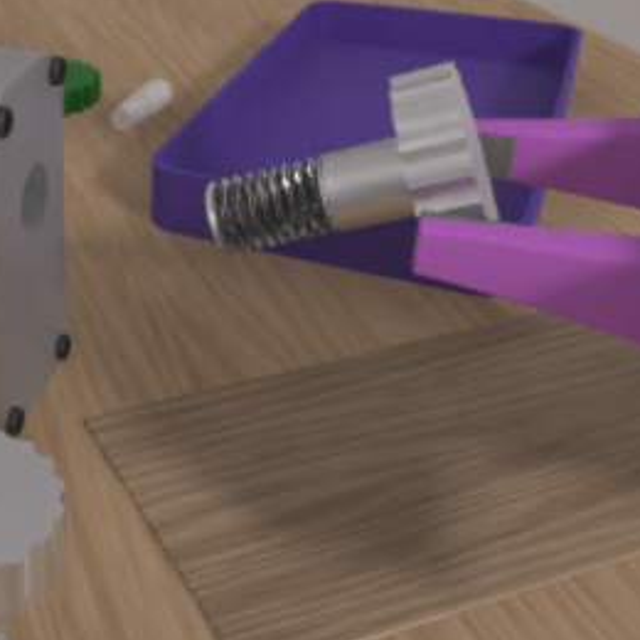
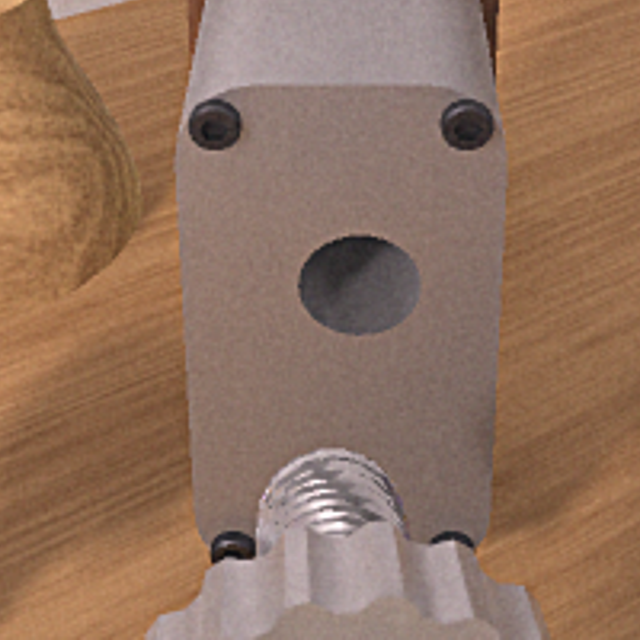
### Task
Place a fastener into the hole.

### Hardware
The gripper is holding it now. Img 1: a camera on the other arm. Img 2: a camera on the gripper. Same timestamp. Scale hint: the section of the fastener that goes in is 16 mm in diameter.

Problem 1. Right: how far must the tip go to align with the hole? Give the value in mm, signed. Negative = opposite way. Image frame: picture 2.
3.3
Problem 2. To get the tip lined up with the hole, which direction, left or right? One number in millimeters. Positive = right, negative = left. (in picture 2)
3.3
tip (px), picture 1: (218, 218)
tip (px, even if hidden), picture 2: (330, 519)
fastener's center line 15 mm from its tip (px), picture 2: (337, 593)
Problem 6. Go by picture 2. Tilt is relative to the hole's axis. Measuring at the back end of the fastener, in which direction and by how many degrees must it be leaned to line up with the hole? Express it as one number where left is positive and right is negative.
+3.1°
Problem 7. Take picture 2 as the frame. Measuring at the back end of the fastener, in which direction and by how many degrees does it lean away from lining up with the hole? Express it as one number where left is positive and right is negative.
-3.1°
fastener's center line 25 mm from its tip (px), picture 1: (338, 191)
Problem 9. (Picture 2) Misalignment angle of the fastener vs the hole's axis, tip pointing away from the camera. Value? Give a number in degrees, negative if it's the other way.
21.3
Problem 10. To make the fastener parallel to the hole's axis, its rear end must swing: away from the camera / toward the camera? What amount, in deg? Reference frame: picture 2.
21.3° away
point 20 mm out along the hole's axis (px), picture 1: (120, 211)
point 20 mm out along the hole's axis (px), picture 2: (360, 393)
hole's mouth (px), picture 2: (359, 286)
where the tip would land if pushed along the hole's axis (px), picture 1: (29, 191)
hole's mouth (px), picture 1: (34, 199)
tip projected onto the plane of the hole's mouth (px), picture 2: (335, 265)
